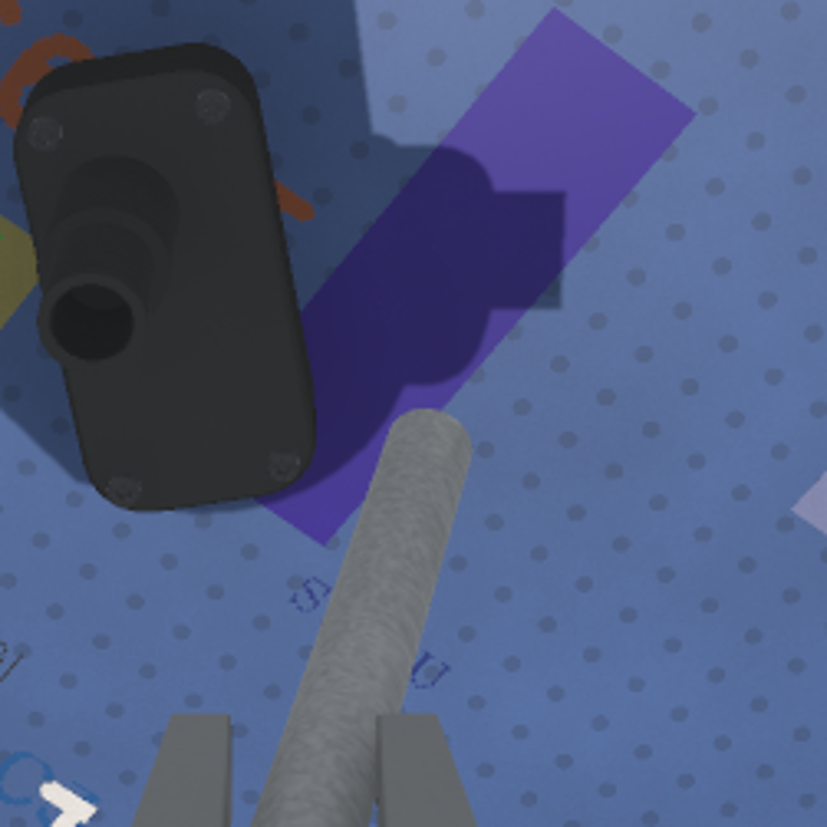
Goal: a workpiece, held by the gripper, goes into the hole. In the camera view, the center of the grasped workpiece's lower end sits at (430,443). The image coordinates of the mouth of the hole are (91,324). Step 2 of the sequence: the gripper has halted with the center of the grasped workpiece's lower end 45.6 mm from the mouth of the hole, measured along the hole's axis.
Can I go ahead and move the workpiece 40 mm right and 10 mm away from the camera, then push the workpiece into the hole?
Not yet. That move goes the wrong way. Tilt the workpiece's back end 12° right and 4° toward the camera, pivoting on its tip. Move the workpiece 40 mm left and 10 mm away from the camera. Then push it straight in.
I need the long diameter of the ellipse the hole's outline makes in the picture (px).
83 px
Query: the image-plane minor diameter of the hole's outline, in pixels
75 px
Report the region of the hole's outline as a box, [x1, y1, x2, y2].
[50, 285, 133, 361]
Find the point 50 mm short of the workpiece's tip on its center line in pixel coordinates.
(334,746)
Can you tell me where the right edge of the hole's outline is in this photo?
(133,326)
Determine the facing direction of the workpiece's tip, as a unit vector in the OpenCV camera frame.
[0.22, -0.36, 0.91]
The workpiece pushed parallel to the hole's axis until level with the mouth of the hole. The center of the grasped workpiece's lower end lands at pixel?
(411,271)
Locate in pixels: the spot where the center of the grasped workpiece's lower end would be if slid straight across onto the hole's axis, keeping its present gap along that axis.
(51,503)
